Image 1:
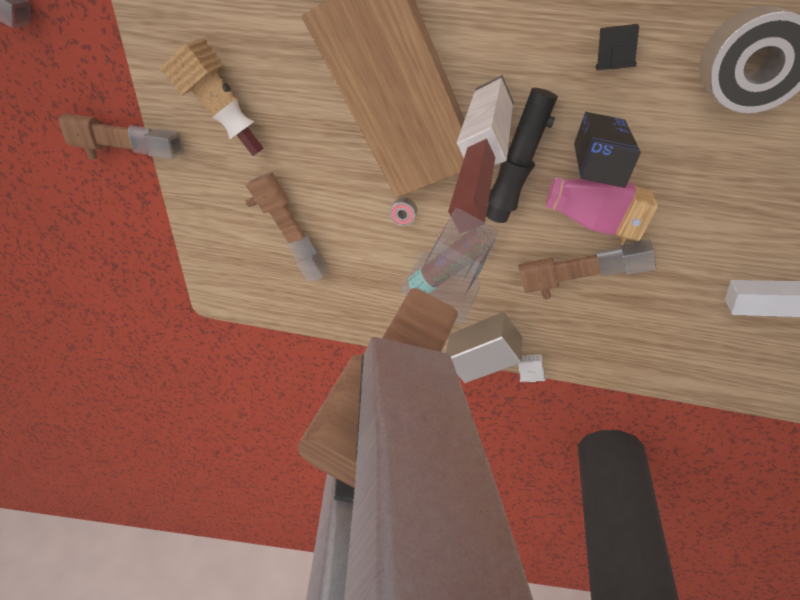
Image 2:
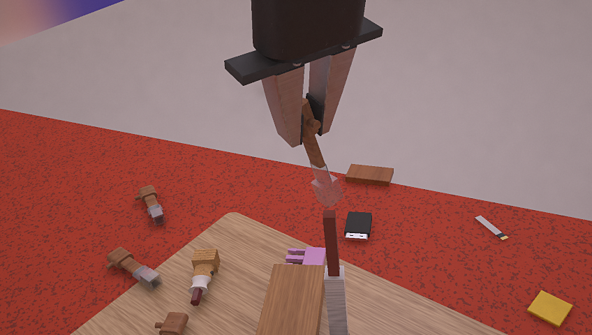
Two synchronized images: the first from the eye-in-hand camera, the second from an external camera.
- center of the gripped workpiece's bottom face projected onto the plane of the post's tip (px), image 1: (472, 214)
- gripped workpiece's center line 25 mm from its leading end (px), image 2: (321, 172)

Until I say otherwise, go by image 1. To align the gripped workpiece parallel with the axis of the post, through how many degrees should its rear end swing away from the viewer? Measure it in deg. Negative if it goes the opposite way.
-8
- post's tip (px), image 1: (466, 217)

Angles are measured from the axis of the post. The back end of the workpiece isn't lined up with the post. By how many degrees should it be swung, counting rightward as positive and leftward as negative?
+9°
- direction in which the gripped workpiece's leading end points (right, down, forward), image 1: [0.38, -0.64, 0.67]
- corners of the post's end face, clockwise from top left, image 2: (323, 210), (335, 210), (334, 217), (322, 217)
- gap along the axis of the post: 13.8 mm

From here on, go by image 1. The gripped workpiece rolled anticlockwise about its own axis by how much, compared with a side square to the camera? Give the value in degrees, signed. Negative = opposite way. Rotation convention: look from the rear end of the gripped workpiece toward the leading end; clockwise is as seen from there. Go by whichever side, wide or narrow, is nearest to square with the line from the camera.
-2
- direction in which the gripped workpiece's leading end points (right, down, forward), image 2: [0.32, 0.80, 0.51]

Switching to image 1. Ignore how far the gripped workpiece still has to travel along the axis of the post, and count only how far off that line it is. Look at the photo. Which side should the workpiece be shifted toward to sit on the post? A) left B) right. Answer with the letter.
A
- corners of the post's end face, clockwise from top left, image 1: (448, 211), (473, 201), (484, 224), (459, 233)
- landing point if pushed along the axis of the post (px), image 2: (332, 213)
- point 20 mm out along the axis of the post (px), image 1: (459, 248)
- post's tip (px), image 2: (329, 213)
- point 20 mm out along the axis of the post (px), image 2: (327, 192)
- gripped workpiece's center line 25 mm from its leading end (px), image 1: (441, 286)

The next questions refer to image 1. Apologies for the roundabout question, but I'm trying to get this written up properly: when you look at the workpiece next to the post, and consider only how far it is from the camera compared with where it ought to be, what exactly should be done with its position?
Move it farther from the camera

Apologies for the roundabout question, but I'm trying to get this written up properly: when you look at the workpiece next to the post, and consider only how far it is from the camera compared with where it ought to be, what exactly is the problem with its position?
It's too close to the camera
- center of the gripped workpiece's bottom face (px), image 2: (331, 199)
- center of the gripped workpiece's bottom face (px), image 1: (468, 235)
